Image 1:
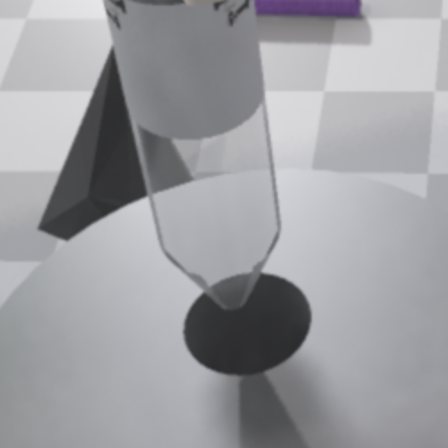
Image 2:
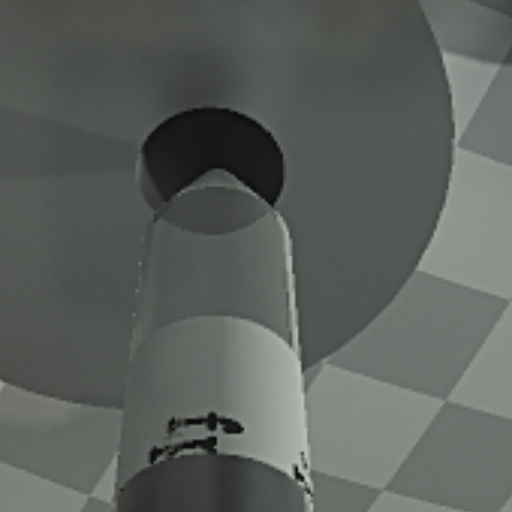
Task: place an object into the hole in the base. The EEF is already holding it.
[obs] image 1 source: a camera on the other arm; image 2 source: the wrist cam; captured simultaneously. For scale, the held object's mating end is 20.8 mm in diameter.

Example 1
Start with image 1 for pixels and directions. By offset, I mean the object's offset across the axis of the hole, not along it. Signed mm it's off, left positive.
1.5 mm
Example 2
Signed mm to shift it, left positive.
-1.5 mm
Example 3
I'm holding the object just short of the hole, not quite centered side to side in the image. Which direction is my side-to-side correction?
Rightward.
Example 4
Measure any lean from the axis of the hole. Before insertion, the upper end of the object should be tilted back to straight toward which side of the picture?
Left
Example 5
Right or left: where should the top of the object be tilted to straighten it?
left
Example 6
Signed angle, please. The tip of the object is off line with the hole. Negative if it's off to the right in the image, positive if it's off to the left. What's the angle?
4°
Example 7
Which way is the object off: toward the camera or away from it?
Away from the camera, 1.0 mm.
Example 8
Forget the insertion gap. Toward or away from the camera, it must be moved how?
Toward the camera
